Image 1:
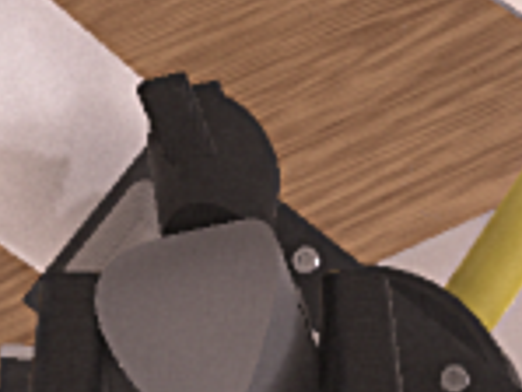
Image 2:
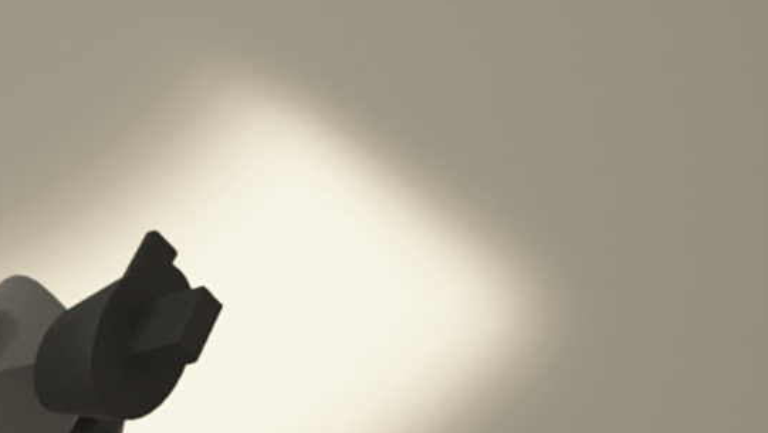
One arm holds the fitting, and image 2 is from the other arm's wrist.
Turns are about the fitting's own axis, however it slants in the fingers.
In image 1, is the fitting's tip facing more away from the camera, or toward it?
Away

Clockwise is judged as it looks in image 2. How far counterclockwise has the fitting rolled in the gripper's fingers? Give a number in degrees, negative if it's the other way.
-16

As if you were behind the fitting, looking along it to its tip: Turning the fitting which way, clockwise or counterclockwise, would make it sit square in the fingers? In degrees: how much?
Clockwise, 16°

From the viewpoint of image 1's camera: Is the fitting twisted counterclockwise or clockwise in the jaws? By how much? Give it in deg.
Counterclockwise, 16°

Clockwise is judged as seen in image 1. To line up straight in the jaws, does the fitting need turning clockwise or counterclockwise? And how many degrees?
Clockwise, 16°
